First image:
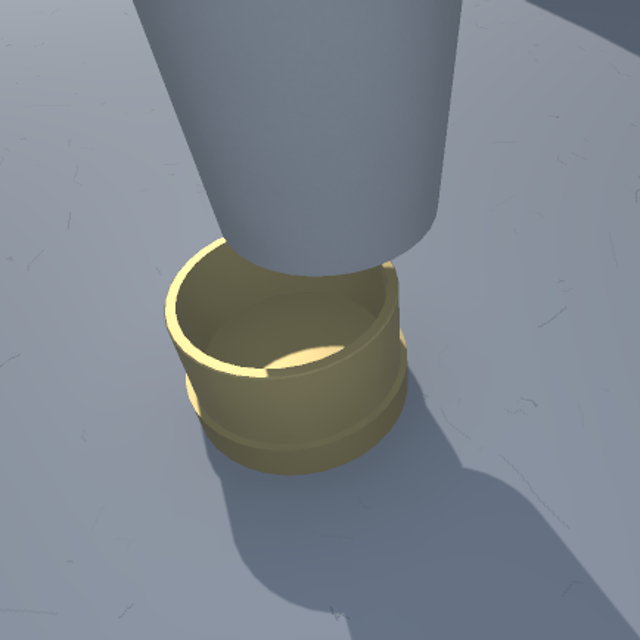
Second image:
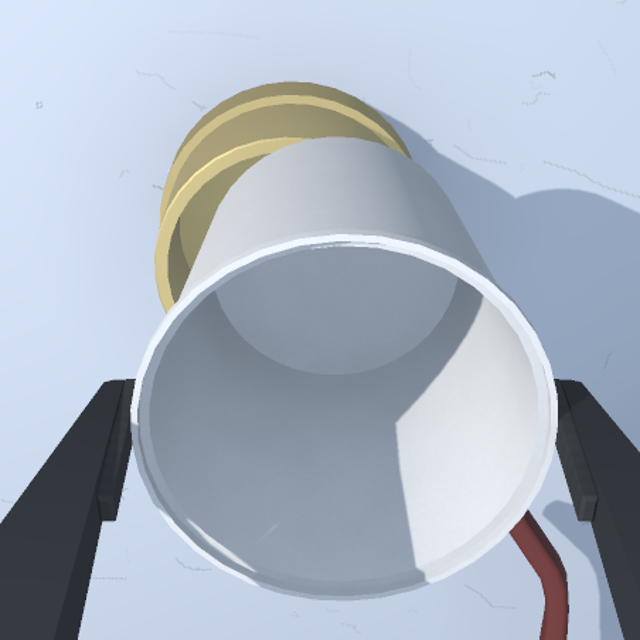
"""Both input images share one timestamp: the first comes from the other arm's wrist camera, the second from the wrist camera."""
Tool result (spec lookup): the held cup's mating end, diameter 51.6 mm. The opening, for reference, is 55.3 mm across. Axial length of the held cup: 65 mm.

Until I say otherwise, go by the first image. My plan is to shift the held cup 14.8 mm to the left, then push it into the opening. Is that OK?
Yes. It's already straight, so go ahead.
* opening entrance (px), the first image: [282, 288]
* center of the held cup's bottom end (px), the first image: [328, 204]
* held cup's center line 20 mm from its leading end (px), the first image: [318, 123]
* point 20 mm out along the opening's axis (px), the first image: [268, 225]
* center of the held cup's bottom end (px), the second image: [335, 263]
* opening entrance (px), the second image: [291, 272]
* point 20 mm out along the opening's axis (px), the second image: [289, 310]
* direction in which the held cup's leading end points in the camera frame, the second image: [0.00, -0.49, 0.87]
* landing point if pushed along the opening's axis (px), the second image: [333, 222]
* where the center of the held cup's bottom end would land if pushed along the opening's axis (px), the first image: [337, 277]
